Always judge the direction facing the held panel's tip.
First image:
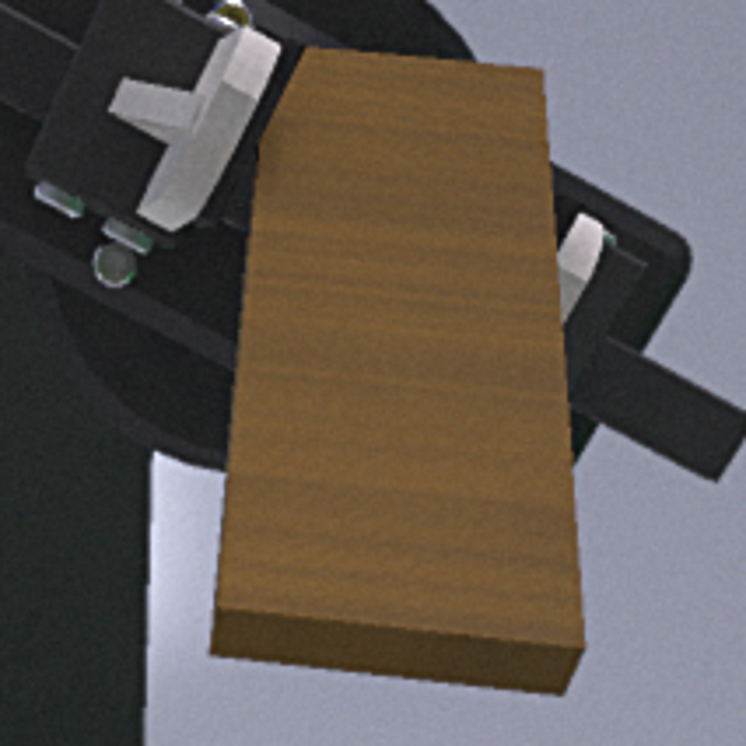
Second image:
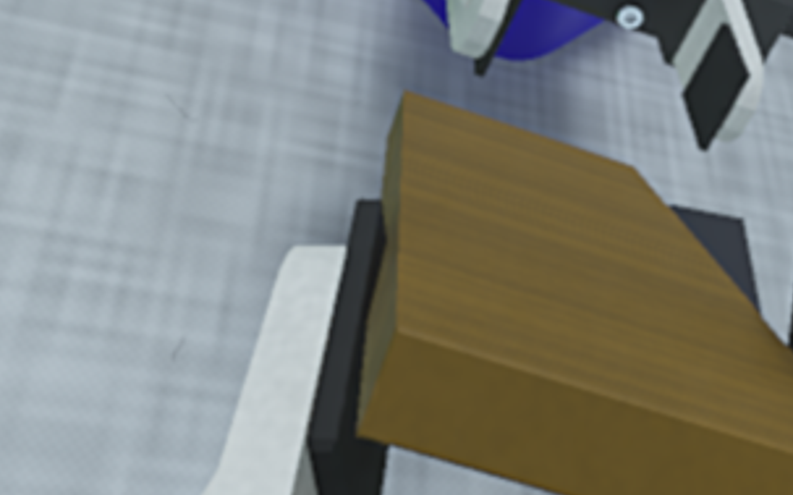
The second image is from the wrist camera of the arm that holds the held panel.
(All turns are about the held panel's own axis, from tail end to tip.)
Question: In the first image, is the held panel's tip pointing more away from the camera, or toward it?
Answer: toward

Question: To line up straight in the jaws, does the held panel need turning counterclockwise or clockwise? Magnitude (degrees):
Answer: clockwise, 20°

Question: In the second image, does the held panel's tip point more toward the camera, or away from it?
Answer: away

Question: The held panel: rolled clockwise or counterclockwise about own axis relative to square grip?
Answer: counterclockwise
